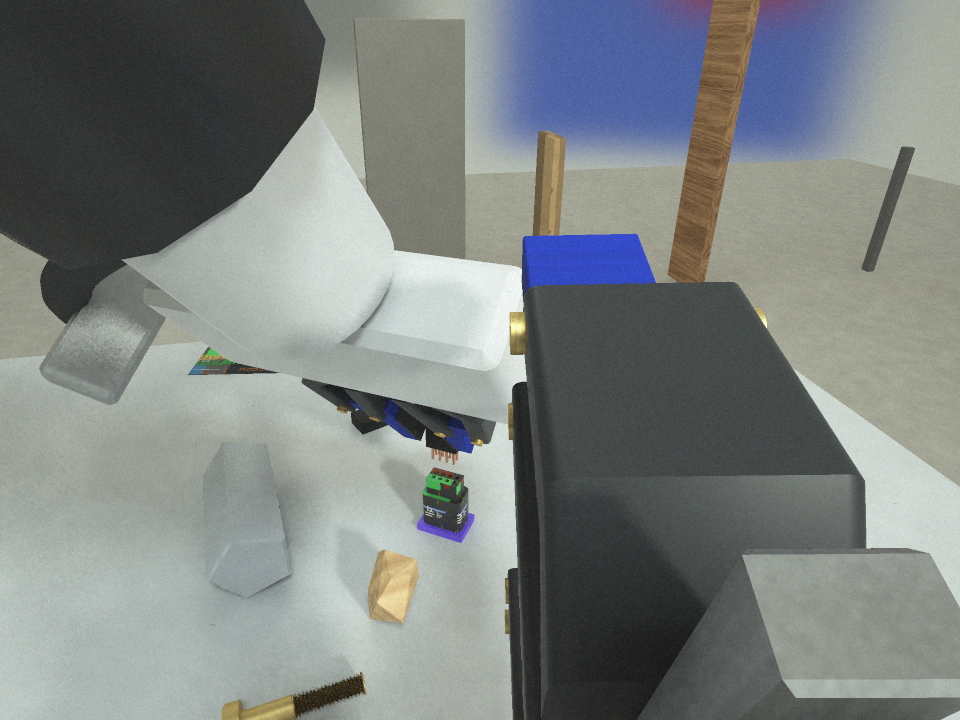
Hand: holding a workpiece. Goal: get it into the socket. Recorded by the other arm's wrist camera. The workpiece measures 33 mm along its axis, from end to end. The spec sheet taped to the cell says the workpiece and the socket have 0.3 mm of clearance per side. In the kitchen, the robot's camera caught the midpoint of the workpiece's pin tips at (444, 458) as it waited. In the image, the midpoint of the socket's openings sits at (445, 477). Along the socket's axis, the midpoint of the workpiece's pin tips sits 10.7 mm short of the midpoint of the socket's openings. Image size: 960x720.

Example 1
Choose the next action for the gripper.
It's lined up and straight, so slide it straight in.

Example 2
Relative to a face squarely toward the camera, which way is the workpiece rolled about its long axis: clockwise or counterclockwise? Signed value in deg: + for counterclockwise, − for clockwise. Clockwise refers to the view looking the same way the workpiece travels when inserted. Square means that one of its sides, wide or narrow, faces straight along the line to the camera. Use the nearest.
-26

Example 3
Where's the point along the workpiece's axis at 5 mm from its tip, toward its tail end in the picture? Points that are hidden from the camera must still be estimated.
(444, 450)

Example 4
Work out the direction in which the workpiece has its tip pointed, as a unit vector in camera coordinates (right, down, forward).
[-0.01, 0.88, 0.47]

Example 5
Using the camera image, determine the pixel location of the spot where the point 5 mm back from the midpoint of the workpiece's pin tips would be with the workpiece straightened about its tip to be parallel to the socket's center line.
(444, 450)

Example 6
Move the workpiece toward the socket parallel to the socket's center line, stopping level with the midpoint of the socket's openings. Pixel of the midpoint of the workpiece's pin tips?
(445, 477)

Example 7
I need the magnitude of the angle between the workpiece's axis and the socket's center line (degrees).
0°
